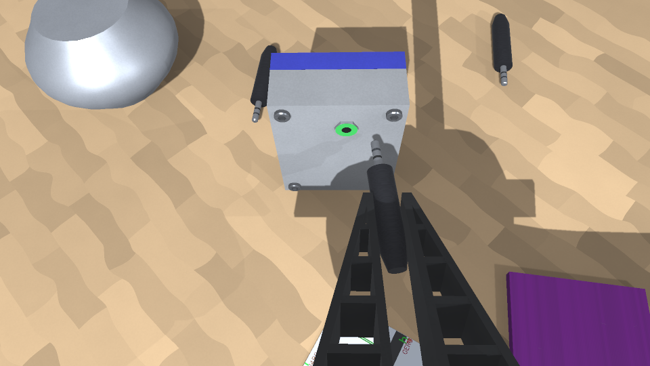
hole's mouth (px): (346, 130)
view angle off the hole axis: 55.4°
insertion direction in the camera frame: [0.01, -0.88, 0.47]
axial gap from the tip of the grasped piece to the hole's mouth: 5.3 mm
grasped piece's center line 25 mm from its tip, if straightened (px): (377, 196)
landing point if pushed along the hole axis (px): (374, 131)
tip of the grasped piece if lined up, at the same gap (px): (346, 140)

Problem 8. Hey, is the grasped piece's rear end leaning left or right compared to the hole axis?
right

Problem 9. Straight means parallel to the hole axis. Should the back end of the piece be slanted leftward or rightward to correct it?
It should be slanted leftward.

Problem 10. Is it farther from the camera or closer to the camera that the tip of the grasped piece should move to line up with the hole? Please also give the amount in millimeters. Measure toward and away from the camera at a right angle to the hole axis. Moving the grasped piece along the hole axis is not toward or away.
1.6 mm closer

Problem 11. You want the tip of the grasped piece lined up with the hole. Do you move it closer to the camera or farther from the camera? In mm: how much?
1.6 mm closer

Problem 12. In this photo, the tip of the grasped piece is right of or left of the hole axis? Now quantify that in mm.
11.5 mm right

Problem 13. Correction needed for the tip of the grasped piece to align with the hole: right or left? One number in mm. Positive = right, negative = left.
-11.5

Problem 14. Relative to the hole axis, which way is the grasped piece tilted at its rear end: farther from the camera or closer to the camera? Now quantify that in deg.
1.1° closer

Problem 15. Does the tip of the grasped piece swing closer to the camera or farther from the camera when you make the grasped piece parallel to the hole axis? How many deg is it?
1.1° closer
